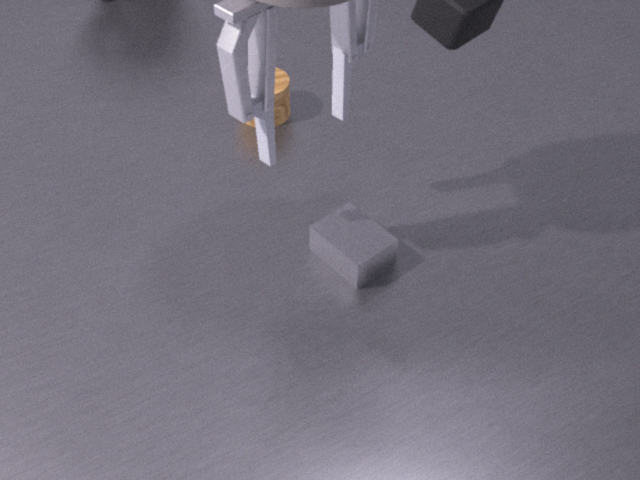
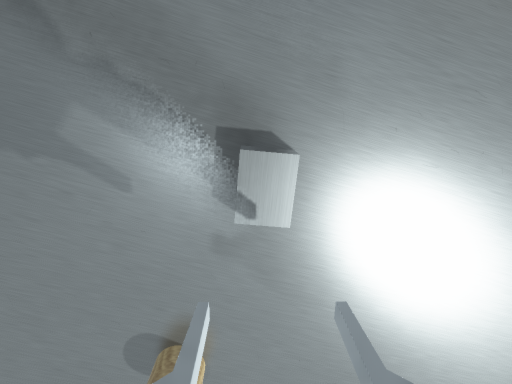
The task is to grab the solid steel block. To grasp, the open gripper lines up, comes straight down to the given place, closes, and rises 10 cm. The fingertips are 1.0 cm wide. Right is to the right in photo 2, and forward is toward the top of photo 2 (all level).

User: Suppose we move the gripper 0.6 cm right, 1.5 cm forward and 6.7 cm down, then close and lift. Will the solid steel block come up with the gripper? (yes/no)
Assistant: no
